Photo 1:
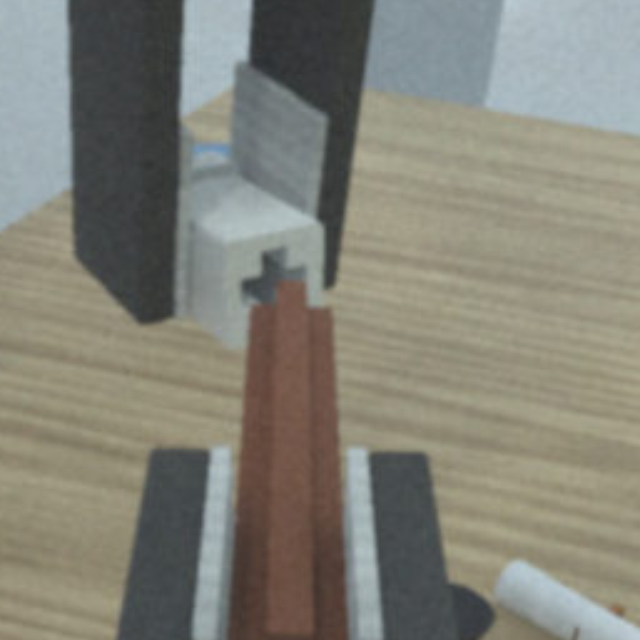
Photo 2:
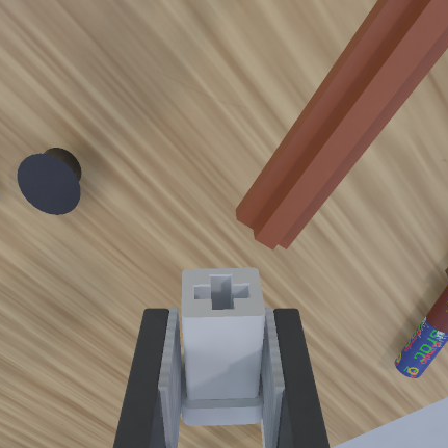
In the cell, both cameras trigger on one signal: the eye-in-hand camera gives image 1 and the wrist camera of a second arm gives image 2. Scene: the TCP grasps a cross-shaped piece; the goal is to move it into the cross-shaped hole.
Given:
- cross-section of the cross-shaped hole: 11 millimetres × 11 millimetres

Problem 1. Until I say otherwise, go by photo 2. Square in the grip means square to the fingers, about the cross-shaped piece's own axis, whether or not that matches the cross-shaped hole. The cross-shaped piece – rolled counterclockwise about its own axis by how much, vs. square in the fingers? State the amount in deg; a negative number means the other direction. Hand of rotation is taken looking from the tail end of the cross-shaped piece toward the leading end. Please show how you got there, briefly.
Across its leading end, its midline runs from (236, 214) to (285, 244)
Square in the fingers, that would run from (236, 215) to (285, 243)
So it's rolled about 2° clockwise
So: -2
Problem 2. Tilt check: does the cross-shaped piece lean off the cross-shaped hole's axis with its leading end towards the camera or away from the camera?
Towards
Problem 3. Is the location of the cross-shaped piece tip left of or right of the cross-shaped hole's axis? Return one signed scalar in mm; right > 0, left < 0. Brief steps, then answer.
Leading end at (261, 229), cross-shaped hole at (221, 291)
Gap along the axis ≈ 14.6 mm
Pushed straight in, it lands at (256, 297)
Its miss has a component of 34.8 px right
Scale that way ≈ 5.1 px/mm
Offset = 34.8 / 5.1 = 6.8 mm
So: 6.8
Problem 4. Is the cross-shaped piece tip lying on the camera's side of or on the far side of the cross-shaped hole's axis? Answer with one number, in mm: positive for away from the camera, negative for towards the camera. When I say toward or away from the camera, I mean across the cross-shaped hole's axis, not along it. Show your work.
Photo 2: leading end at (261, 229), cross-shaped hole at (221, 291)
Photo 1: leading end at (290, 319), cross-shaped hole at (275, 287)
Let g be the gap along the axis, d the offset away from photo 2's camera, and s the offset to the right in photo 2
s ≈ 6.8 mm
In photo 2 it looks 10.5 mm out along the axis: 0.81 g + 0.59 d - 0.03 s = 10.5
In photo 1 it looks 2.3 mm across the axis (down is positive): 0.83 d + 0.56 s = 2.3
Solving: g = 14.5 mm, d = -1.8 mm
So: -1.8
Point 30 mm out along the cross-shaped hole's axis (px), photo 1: (401, 371)
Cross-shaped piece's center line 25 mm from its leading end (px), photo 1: (289, 418)
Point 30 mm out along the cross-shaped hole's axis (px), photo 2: (223, 131)
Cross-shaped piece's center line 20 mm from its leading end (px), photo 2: (339, 124)
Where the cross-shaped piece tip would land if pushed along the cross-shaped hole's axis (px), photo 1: (234, 280)
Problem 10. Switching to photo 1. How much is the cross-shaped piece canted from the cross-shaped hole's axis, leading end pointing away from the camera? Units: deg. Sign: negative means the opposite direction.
25
